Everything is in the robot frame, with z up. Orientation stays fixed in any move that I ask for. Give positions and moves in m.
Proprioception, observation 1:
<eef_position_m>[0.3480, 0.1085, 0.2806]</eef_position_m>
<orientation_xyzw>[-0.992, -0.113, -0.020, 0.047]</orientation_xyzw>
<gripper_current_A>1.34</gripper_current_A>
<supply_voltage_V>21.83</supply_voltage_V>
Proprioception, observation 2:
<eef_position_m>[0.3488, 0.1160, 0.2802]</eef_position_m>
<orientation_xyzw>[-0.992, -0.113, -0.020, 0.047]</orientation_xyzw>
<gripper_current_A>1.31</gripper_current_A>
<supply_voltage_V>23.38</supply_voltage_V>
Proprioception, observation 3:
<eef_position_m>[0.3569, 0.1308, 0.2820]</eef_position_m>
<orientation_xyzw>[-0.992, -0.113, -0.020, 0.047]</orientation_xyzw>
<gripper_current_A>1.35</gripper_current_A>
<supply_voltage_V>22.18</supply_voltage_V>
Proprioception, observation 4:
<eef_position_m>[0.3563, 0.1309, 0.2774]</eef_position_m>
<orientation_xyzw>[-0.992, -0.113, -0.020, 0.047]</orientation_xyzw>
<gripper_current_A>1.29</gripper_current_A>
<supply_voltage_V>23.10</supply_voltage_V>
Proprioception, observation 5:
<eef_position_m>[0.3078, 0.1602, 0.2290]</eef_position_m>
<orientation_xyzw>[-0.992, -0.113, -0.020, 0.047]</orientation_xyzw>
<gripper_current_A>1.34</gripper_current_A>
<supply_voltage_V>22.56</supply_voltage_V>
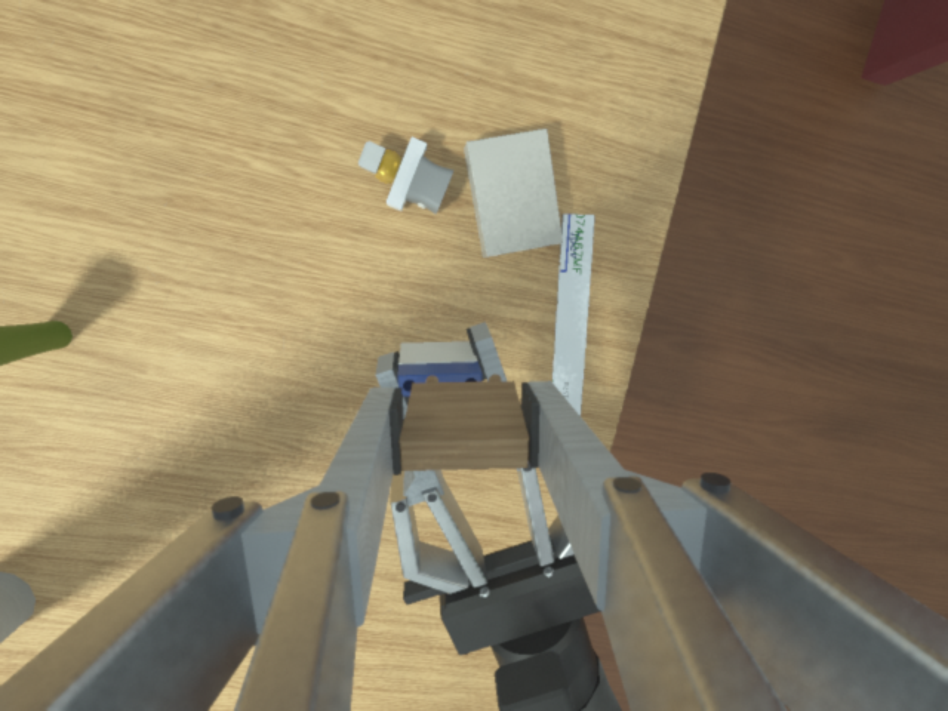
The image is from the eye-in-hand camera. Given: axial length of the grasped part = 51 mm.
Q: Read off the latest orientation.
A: [-0.992, -0.113, -0.020, 0.047]
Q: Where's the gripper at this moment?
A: [0.3078, 0.1602, 0.2290]
